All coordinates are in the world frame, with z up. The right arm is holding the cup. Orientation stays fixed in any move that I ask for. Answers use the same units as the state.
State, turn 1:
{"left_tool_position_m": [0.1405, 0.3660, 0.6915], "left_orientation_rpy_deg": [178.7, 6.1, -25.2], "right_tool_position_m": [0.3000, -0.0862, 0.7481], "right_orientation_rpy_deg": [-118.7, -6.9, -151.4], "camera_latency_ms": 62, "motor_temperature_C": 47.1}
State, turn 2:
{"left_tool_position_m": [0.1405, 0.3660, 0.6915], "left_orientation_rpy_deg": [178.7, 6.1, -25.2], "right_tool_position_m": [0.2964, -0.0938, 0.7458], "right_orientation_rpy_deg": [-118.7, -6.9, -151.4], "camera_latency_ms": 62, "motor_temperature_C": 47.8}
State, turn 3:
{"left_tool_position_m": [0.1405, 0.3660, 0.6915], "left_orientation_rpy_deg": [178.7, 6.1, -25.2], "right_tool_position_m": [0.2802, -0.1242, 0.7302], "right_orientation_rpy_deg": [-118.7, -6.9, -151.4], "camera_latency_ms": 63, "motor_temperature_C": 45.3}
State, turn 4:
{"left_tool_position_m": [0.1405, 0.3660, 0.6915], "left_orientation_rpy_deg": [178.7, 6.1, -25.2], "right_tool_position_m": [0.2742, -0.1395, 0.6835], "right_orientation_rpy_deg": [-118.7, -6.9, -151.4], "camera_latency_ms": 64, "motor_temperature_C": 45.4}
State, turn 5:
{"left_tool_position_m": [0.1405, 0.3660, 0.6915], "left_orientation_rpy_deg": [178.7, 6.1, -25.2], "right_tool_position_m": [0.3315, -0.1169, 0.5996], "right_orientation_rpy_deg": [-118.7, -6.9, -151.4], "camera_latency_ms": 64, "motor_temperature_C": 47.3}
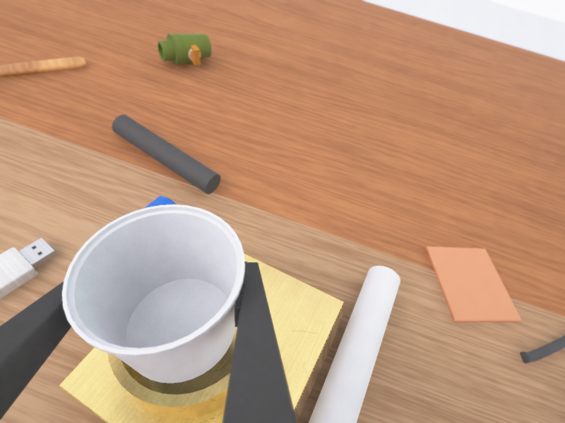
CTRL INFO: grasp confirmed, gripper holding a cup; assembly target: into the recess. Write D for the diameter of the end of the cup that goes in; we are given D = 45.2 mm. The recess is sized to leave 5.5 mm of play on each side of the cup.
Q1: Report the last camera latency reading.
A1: 64 ms
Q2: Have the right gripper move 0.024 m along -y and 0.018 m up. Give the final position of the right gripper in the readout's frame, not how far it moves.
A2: [0.3315, -0.1409, 0.6176]
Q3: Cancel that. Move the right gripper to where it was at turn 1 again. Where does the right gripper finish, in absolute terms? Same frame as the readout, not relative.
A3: [0.3000, -0.0862, 0.7481]
